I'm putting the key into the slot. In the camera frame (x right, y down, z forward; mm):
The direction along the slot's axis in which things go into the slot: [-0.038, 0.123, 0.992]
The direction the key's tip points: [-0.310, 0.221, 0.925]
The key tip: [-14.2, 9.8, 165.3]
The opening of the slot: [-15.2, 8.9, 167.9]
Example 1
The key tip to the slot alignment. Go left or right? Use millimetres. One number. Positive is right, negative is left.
-0.9

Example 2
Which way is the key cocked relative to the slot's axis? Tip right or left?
Left

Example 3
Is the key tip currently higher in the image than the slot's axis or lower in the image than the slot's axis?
Lower

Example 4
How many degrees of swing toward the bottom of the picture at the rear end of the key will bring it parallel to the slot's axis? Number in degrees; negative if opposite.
6
